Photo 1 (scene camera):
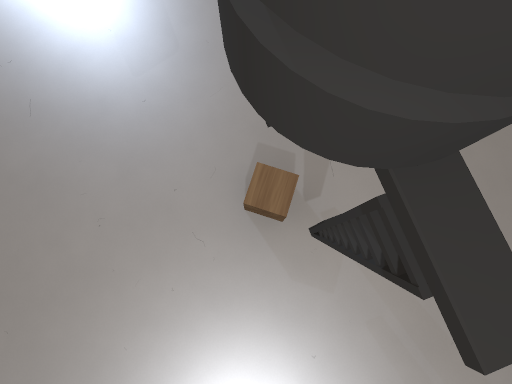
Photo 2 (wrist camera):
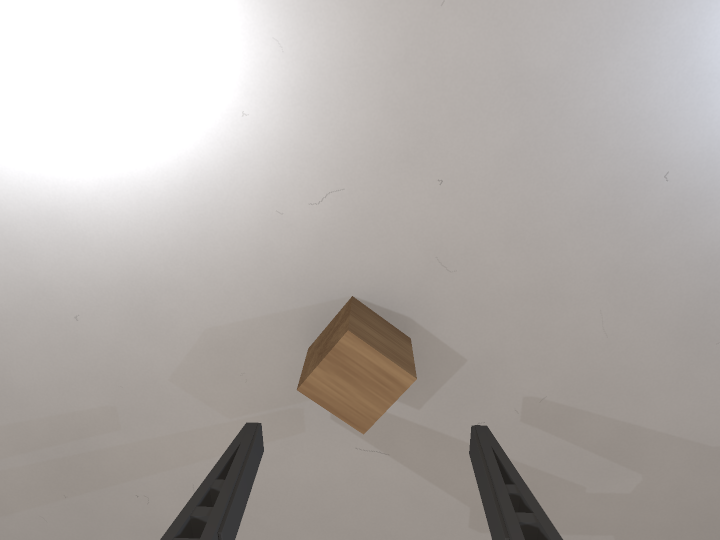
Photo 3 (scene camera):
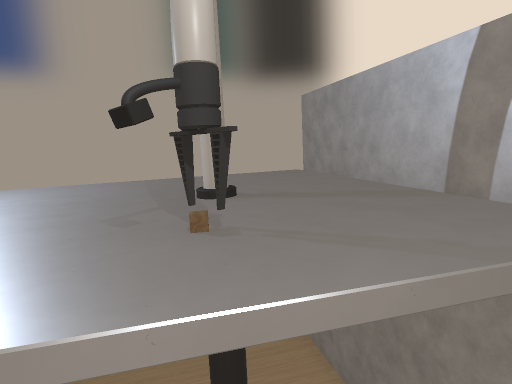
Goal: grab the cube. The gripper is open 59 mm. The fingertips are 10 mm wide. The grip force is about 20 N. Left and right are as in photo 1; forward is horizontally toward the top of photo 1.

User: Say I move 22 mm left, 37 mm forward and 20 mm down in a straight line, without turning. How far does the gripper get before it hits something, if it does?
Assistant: About 18 mm
